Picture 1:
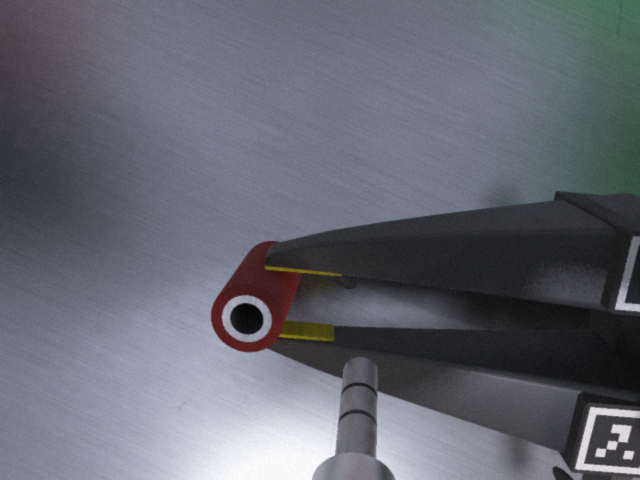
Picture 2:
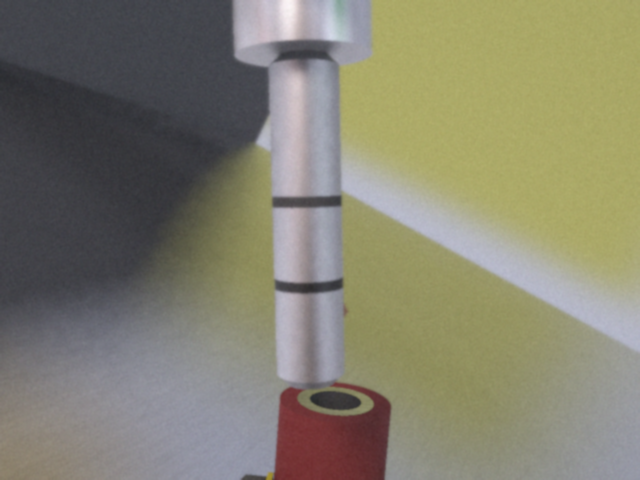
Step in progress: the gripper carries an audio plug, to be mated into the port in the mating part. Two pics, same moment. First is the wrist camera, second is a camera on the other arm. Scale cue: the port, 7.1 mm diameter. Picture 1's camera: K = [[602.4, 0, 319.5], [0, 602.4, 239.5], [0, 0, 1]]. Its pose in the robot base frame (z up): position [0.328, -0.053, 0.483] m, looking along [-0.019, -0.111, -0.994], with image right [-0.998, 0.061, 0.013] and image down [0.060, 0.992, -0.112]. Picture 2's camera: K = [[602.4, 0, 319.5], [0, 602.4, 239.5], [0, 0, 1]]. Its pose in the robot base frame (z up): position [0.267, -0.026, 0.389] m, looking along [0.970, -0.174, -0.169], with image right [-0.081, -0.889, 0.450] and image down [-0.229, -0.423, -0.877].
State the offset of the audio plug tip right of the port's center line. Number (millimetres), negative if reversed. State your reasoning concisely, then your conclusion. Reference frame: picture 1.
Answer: Tip at (360, 368), port at (246, 318)
Gap along the axis ≈ 10.6 mm
Pushed straight in, it lands at (362, 344)
Its miss has a component of 117.8 px right
Scale that way ≈ 4.87 px/mm
Offset = 117.8 / 4.87 = 24.2 mm
Answer: 24.2
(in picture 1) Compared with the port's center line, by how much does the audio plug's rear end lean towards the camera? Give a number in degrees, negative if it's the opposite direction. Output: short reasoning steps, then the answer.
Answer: If it were straight, the audio plug would be seen about 28° from end-on
It's seen about 33° from end-on
Its rear end leans 33 - 28 = 5° away from the camera, so its tip points towards the camera
Answer: -5
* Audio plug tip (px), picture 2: (311, 381)
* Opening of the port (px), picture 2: (335, 400)
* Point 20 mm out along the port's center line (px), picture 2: (347, 254)
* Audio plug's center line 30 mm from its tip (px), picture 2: (303, 55)
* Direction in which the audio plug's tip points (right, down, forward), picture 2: [0.02, 1.00, 0.10]
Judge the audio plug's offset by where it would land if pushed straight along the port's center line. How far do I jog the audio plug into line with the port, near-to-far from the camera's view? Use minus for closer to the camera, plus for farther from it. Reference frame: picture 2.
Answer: +24.1 mm
